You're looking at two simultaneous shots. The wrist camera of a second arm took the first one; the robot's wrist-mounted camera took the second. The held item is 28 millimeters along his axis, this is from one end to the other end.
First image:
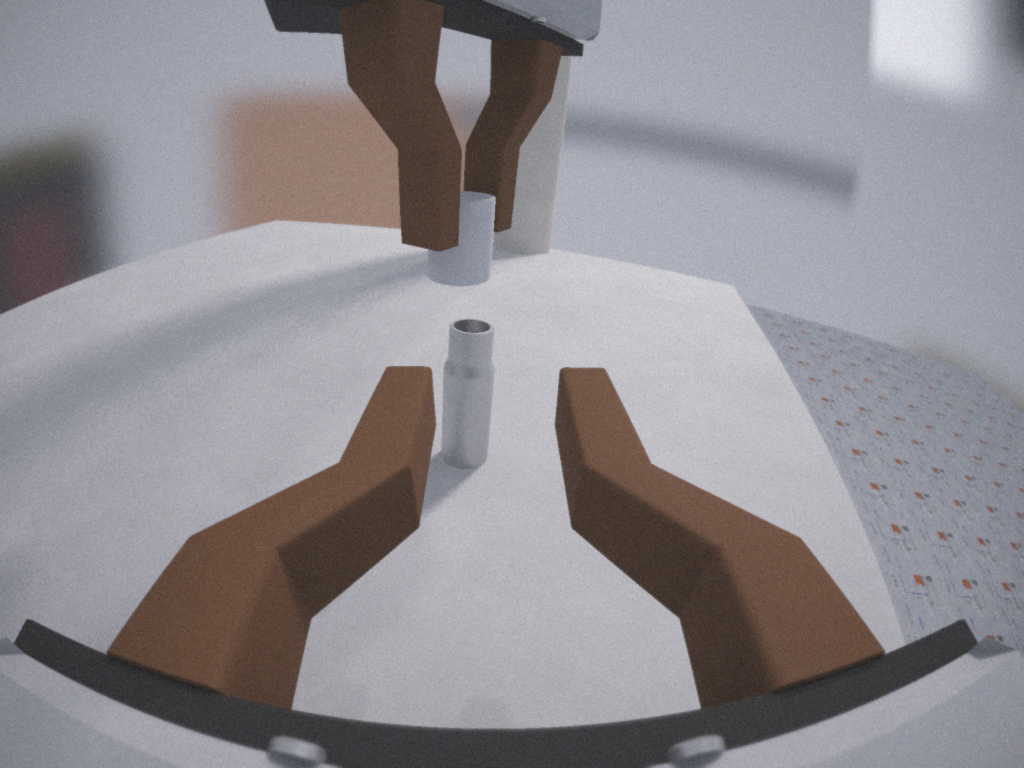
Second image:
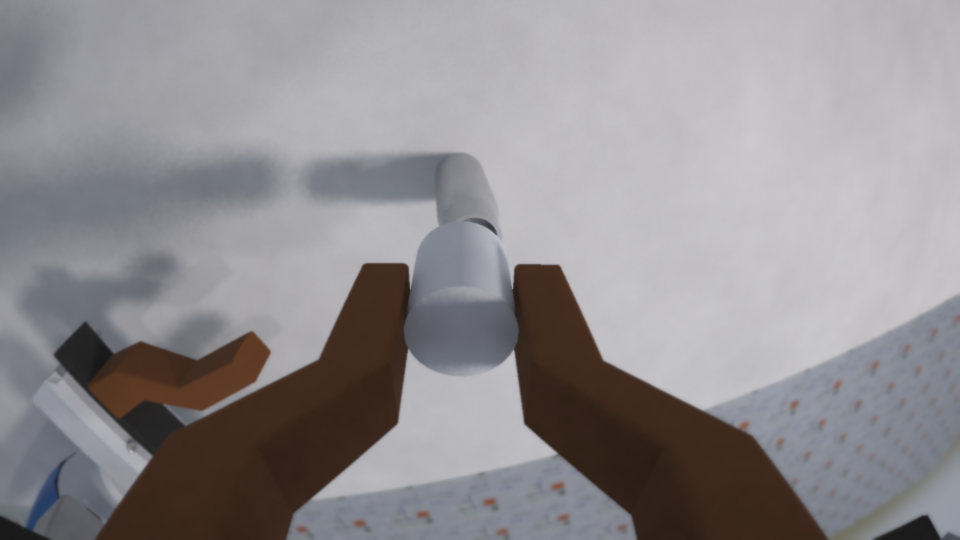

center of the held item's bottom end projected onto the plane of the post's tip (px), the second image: (456, 229)
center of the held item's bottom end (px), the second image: (461, 262)
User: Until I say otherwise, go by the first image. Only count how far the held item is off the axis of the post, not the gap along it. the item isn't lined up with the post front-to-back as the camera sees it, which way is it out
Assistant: forward, toward the camera
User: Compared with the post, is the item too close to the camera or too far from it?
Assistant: Too close
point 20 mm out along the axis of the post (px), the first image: (475, 272)
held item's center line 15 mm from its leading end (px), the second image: (461, 297)
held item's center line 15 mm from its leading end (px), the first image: (460, 233)
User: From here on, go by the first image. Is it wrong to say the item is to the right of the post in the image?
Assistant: Yes
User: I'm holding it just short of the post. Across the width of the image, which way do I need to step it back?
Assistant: To the right.
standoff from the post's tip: 19 mm
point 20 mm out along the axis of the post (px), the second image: (482, 275)
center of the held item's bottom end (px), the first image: (459, 275)
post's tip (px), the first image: (471, 325)
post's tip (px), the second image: (473, 240)
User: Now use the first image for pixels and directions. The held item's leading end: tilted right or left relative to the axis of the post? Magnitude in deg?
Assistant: 2 degrees right
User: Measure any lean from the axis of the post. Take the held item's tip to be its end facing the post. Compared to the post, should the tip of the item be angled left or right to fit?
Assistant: Left.
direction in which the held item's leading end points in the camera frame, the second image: [-0.03, -0.53, 0.85]
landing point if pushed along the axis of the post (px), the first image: (456, 327)
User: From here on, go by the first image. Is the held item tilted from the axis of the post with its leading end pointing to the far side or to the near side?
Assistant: far side
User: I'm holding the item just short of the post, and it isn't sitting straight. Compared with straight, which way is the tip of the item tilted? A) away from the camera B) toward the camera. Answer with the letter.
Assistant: A
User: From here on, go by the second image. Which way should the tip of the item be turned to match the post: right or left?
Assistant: Left
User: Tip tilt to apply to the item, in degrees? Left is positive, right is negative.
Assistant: +5°
